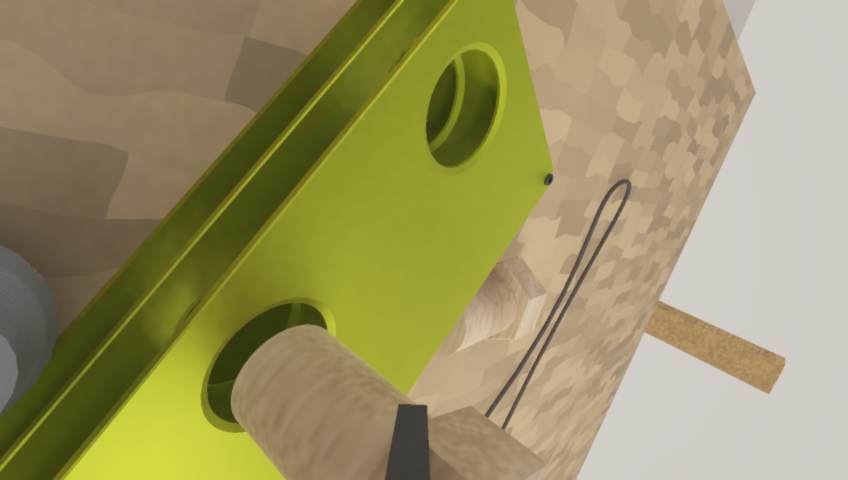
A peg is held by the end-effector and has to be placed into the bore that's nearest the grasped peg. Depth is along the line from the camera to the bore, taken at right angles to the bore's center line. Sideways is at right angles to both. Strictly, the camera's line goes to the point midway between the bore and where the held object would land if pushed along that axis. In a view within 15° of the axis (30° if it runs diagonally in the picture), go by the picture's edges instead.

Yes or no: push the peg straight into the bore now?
No. Swing the peg's tail end 2° farther from the camera, pivoting on its leading end. Shift the peg 3.2 mm closer to the camera. Then guide it straight in.
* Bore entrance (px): (275, 365)
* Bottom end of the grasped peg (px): (287, 377)
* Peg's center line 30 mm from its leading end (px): (363, 452)
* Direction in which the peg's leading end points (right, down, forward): [-0.72, -0.37, 0.59]
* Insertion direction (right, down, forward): [-0.74, -0.39, 0.55]
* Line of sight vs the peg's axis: 50°
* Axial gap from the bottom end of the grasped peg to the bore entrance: 2.8 mm
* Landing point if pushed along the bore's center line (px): (281, 371)
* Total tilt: 3°
